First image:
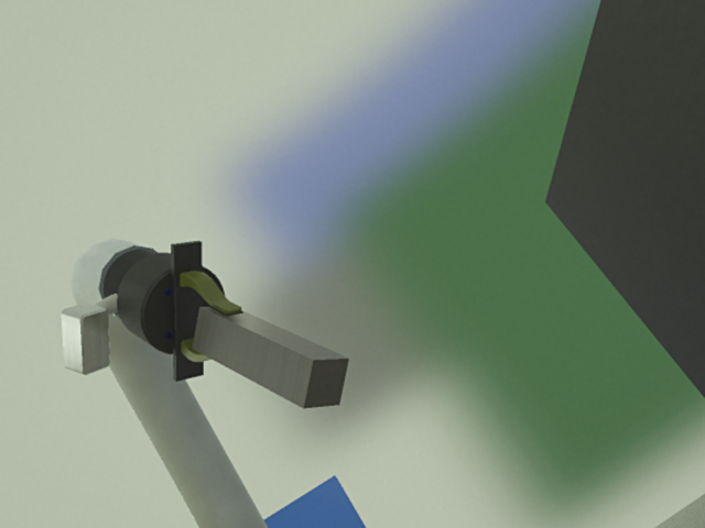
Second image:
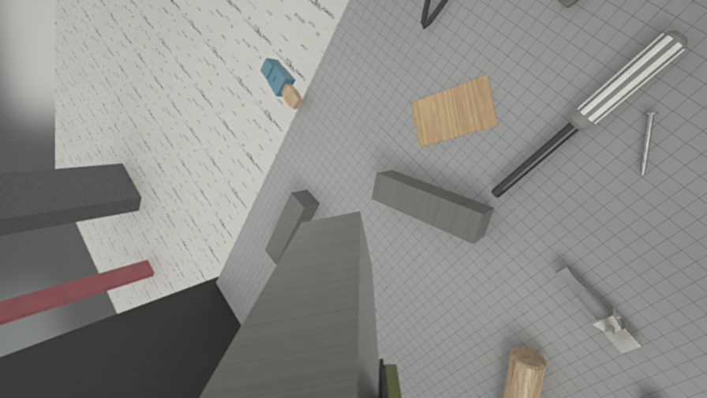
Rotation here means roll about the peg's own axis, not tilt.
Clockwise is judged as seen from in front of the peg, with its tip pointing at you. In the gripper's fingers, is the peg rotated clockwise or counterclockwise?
clockwise
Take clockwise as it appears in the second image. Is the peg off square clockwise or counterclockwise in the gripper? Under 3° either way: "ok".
counterclockwise
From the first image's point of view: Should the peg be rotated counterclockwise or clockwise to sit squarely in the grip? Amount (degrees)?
counterclockwise, 12°
